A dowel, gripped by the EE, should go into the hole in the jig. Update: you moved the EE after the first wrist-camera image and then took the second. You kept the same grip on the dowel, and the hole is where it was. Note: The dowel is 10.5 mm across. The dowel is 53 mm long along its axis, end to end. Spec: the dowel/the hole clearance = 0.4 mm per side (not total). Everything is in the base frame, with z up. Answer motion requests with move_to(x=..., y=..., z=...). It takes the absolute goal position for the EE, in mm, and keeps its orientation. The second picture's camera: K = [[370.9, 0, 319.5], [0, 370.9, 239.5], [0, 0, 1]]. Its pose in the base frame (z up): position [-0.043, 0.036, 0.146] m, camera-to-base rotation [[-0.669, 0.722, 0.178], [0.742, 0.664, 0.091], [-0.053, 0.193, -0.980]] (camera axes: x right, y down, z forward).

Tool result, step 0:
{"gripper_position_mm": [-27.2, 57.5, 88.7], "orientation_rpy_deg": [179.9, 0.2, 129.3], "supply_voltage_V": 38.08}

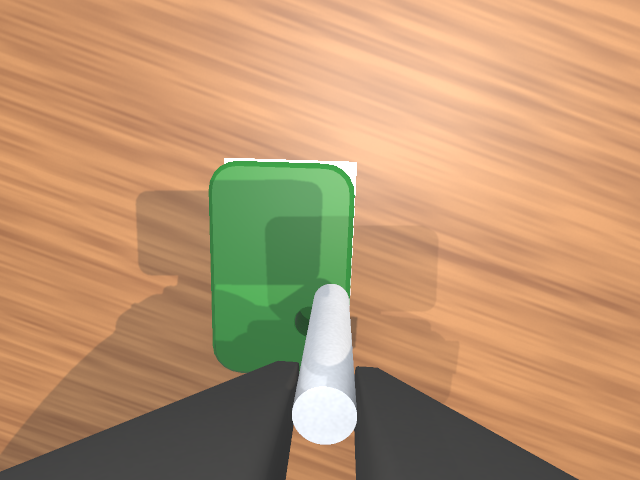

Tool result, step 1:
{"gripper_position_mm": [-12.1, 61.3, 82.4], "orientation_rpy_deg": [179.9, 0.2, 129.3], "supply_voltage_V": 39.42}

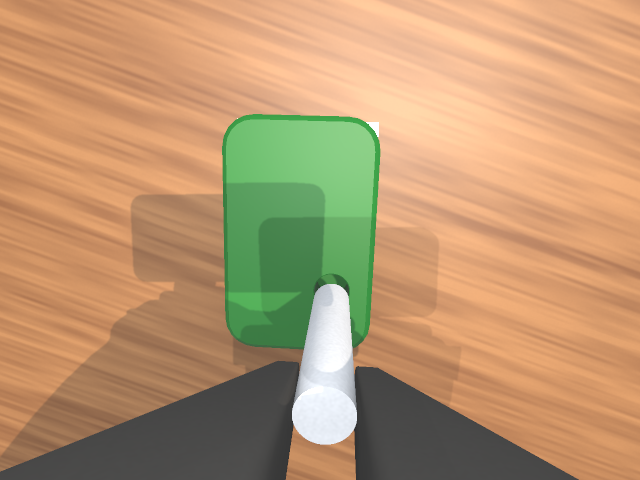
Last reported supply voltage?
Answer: 39.42 V

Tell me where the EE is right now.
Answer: [-12.1, 61.3, 82.4]

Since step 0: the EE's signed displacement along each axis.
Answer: [15.1, 3.8, -6.3]

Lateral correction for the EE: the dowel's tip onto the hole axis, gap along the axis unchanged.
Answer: move_to(x=-11.8, y=61.4, z=82.4)

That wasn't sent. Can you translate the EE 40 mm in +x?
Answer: move_to(x=27.9, y=61.3, z=82.4)
